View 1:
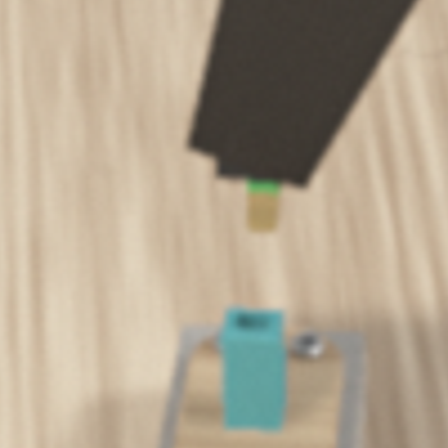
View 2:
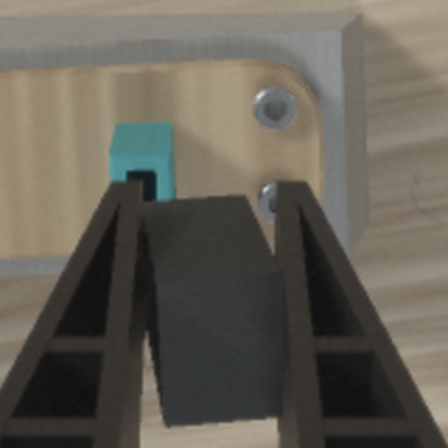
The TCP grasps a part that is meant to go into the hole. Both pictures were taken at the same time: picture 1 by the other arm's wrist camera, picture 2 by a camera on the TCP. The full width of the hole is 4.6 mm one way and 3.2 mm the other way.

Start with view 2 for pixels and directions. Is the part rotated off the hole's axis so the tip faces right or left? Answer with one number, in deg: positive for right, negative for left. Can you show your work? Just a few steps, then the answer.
Tip at (185, 228)
30 mm back along its center line: (221, 345)
If it were straight, that would be at (186, 328)
The difference has a component of 34.8 px right
At about 12.63 px/mm, that's 34.8 / 12.63 = 2.8 mm
Its rear end leans asin(2.8 / 30) = 5° that way, so its tip points left
So: -5
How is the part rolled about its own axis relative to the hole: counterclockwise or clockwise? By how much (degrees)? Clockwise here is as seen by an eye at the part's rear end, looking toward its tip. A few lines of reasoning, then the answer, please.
Across its tip, its midline runs from (176, 229) to (195, 227)
Matched to the hole, that would run from (176, 229) to (195, 227)
So it's rolled about 0°
So: 0 degrees
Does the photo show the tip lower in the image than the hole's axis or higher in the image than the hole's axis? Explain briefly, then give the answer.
Tip at (185, 228), hole at (141, 191)
Gap along the axis ≈ 11.9 mm
Pushed straight in, it lands at (185, 198)
Its miss has a component of 7.6 px down in the image
Scale that way ≈ 9.3 px/mm
Offset = 7.6 / 9.3 = 0.8 mm
So: Lower
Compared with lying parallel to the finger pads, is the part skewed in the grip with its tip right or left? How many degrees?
Left, 6 degrees
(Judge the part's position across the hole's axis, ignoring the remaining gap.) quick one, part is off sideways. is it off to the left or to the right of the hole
to the right
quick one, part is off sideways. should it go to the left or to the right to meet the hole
to the left
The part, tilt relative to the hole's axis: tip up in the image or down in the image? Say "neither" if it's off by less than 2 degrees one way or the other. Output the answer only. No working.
Up
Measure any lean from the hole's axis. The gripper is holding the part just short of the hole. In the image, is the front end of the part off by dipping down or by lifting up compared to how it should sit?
up
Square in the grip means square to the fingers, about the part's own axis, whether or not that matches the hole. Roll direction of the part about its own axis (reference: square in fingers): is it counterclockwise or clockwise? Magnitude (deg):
Counterclockwise, 2 degrees
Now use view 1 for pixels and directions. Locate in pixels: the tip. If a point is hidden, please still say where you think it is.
(262, 229)
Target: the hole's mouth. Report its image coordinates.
(252, 321)
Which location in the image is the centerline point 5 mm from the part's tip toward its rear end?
(263, 196)
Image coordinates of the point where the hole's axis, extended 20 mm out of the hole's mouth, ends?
(249, 197)
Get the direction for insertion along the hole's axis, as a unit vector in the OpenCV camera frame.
[-0.02, 0.74, 0.67]
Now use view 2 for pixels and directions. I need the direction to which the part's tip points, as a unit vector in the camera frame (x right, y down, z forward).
[-0.11, -0.16, 0.98]
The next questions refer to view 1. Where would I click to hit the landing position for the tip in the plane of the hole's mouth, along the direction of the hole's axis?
(263, 301)
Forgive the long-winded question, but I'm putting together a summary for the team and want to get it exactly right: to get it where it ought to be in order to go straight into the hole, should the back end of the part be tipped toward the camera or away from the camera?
Toward
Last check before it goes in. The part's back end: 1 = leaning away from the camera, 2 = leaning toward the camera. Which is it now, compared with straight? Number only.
1
